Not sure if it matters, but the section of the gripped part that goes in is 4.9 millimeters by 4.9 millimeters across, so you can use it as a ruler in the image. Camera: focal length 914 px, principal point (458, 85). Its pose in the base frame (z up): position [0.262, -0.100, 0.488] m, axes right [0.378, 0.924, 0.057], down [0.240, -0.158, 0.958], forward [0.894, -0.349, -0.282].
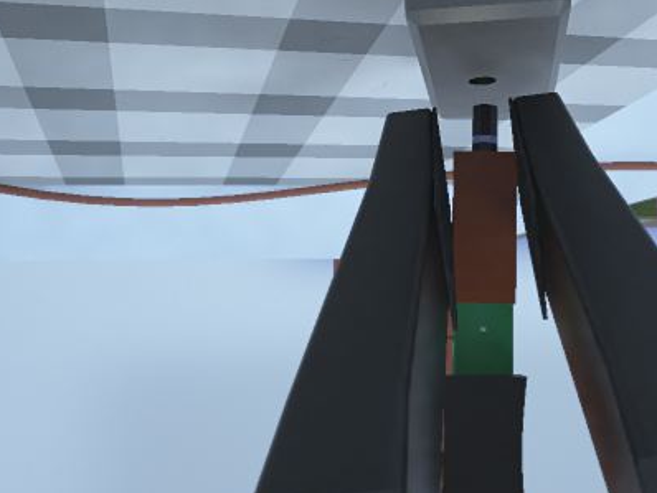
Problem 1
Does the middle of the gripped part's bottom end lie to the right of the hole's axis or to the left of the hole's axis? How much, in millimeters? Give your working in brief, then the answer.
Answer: Tip at (485, 107), hole at (482, 81)
Gap along the axis ≈ 4.8 mm
Pushed straight in, it lands at (483, 84)
Its miss has a component of 0.9 px to the right
Scale that way ≈ 5.09 px/mm
Offset = 0.9 / 5.09 = 0.2 mm
=> right, 0.2 mm
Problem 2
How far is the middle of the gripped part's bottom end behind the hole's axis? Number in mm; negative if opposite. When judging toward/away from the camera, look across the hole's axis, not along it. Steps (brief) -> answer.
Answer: Tip at (485, 107), hole at (482, 81)
Gap along the axis ≈ 4.8 mm
Pushed straight in, it lands at (483, 84)
Its miss has a component of 3.0 px away from the viewer
Scale that way ≈ 1.44 px/mm
Offset = 3.0 / 1.44 = 2.1 mm
=> 2.1
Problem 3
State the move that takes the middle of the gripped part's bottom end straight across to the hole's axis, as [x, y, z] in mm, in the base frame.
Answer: [-2.0, 0.6, 0.0]
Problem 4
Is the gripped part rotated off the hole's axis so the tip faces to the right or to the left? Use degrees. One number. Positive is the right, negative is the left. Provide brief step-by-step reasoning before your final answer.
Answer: Tip at (485, 107)
50 mm back along its center line: (482, 374)
If it were straight, that would be at (503, 373)
The difference has a component of 20.7 px to the left
At about 5.53 px/mm, that's 20.7 / 5.53 = 3.7 mm
Its back end leans asin(3.7 / 50) = 4° that way, so its tip points to the right
=> 4
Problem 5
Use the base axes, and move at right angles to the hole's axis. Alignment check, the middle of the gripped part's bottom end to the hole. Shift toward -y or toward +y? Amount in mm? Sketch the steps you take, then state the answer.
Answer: Move to the right ≈ -0.2 mm, along [0.34, 0.94, 0.00]
Move away from the viewer ≈ -2.1 mm, along [0.94, -0.34, 0.00]
y: -0.2 × 0.94 + -2.1 × -0.34 = 0.5 mm
=> +y, 0.5 mm
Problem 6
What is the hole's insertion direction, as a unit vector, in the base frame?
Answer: [0.00, 0.00, -1.00]
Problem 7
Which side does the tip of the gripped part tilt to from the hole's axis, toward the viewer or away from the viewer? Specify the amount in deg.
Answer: 0 degrees
